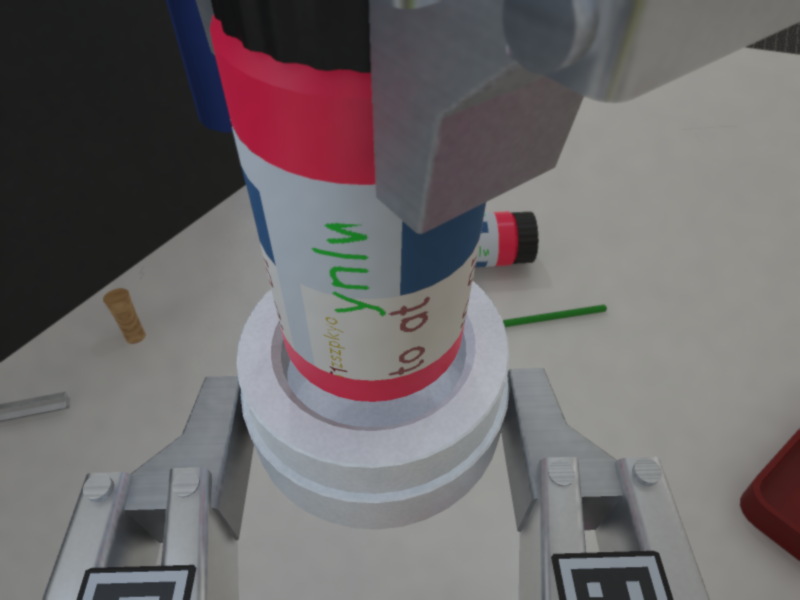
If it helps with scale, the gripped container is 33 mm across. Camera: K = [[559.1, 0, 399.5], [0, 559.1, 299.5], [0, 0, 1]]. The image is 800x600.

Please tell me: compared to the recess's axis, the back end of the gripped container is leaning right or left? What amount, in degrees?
1 degree right
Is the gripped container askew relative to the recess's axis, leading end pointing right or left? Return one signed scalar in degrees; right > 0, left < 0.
-1
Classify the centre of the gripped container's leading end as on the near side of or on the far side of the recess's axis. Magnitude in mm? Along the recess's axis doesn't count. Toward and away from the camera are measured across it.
0.3 mm to the near side
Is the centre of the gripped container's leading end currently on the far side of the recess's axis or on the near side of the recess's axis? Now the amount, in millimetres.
0.3 mm to the near side
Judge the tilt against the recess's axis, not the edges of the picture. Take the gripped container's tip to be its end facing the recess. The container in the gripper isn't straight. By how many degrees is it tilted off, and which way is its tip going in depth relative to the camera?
2°, tip away from the camera
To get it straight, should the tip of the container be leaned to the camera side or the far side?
Lean it 2° to the camera side.
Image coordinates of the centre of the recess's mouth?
(373, 339)
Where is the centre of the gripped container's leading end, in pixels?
(373, 329)
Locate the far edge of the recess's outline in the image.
(369, 273)
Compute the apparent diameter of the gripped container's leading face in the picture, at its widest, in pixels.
155
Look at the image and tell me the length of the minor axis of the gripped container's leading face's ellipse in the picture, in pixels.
124
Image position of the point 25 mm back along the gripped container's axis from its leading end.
(370, 231)
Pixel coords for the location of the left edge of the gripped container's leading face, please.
(295, 333)
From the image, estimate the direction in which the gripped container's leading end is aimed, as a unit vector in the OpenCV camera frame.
[-0.02, 0.64, 0.77]
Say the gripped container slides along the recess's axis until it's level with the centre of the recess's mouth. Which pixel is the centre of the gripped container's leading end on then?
(374, 340)
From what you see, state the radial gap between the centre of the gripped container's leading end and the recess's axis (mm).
0.3
